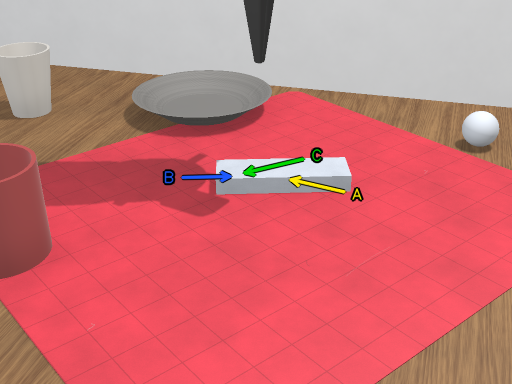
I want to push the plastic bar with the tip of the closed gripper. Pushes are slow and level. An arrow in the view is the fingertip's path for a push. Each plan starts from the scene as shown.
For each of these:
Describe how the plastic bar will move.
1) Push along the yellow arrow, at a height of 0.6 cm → It slides, and turns counterclockwise by about 15° (seen from above).
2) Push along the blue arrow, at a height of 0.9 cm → It slides along with almost no turn.
